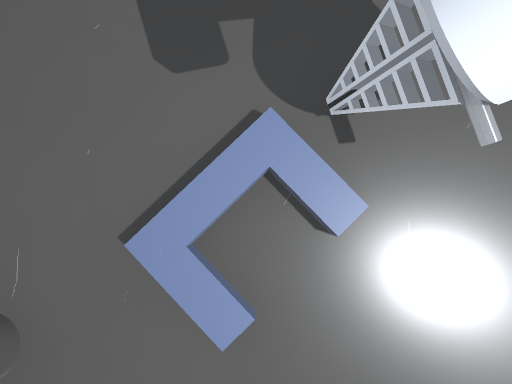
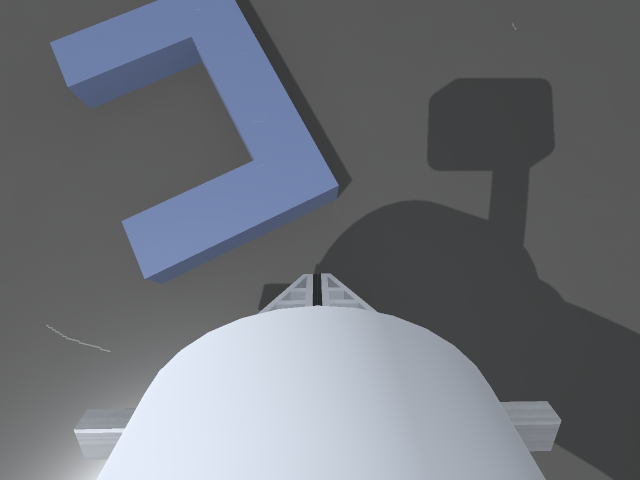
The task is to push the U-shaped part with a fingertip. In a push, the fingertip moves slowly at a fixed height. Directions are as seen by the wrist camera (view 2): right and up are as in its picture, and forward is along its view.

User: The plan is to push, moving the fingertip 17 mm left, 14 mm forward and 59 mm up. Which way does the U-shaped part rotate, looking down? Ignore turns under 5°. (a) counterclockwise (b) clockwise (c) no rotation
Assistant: a
